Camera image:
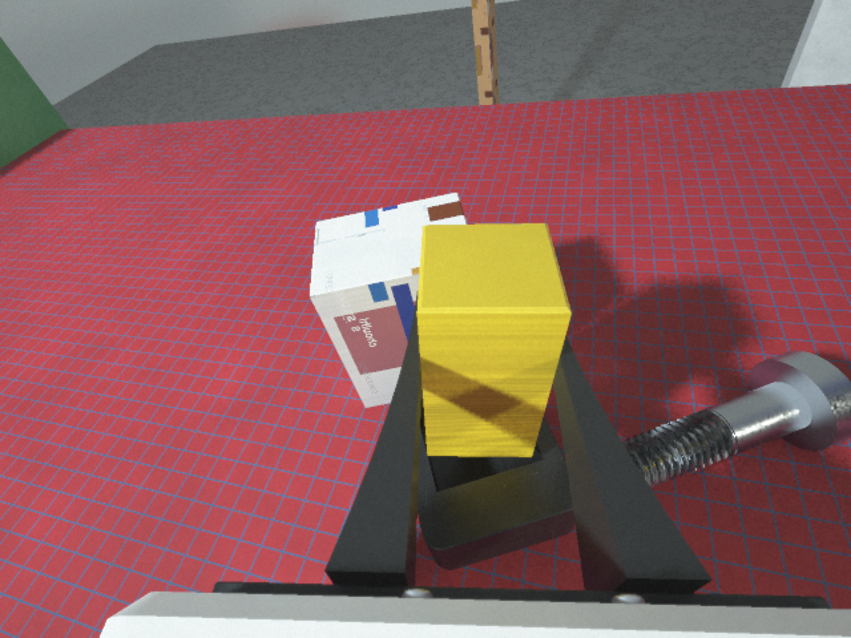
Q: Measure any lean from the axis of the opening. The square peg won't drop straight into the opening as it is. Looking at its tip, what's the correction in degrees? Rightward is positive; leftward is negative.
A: +7.5°
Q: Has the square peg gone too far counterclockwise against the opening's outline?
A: No
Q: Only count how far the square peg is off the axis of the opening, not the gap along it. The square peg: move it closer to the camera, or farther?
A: Closer
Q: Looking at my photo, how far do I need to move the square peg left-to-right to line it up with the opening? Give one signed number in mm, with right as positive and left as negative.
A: -2.2 mm
